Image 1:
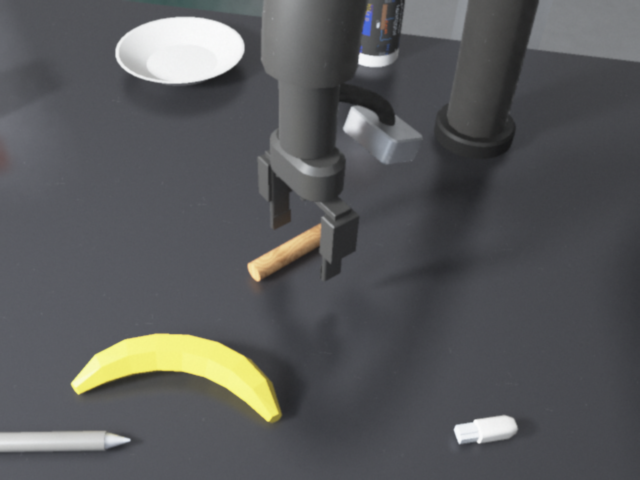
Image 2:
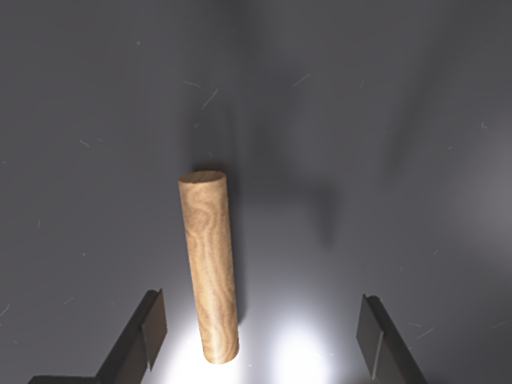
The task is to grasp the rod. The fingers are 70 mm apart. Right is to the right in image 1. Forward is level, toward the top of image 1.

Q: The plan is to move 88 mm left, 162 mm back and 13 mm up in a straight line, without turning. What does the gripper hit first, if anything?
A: Nothing
